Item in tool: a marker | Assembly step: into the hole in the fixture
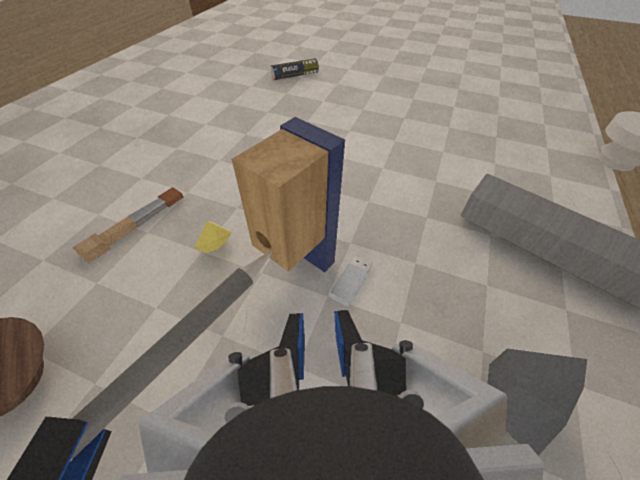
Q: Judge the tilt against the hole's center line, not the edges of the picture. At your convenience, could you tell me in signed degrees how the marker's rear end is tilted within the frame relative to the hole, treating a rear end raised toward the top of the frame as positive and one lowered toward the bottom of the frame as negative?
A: -2°

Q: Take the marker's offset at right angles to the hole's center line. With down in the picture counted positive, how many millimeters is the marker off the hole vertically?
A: 8.0 mm
